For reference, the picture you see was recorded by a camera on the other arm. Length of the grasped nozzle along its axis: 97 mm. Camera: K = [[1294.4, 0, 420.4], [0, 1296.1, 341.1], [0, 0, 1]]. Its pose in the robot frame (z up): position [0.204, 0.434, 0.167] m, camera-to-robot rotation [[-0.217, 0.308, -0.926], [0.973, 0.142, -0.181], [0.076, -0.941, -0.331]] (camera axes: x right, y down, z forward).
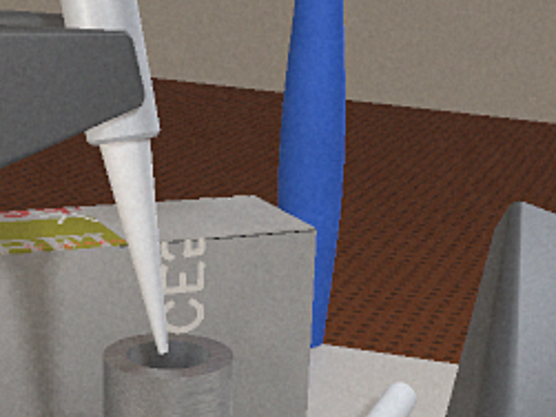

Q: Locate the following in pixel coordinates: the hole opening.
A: (168, 354)

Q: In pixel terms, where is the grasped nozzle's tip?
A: (163, 352)

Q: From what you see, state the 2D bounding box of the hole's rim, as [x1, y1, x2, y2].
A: [126, 340, 210, 369]

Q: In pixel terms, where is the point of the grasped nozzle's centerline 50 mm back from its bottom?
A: (121, 122)

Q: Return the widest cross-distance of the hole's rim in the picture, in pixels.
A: 84 px

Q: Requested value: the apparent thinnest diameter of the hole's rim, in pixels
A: 29 px

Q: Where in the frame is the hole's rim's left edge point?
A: (126, 354)

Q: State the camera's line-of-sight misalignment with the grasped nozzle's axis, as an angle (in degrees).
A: 80.7°

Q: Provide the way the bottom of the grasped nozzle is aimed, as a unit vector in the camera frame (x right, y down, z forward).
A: [0.14, 0.97, 0.19]

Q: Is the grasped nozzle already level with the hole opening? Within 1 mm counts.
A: yes

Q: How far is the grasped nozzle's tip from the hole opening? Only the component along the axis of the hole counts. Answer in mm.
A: 0.4 mm

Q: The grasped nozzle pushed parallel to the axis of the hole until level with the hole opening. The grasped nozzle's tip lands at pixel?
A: (163, 354)

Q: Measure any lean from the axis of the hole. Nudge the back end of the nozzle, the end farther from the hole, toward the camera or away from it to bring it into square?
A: Toward the camera

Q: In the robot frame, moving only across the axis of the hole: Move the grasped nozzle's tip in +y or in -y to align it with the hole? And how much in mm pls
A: +y, 1.1 mm

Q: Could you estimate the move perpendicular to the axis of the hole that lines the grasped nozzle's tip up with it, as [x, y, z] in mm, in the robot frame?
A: [-0.3, 1.1, 0.0]

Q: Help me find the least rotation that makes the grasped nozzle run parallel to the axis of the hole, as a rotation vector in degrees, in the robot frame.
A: [-14, 6, 0]

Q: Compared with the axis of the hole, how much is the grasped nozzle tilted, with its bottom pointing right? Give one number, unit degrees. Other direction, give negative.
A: 10.7

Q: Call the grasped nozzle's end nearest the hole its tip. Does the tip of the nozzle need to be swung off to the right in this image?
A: No.

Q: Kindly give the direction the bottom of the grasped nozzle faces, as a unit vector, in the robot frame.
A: [0.10, 0.24, -0.97]

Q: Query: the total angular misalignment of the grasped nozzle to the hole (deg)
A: 15.2°
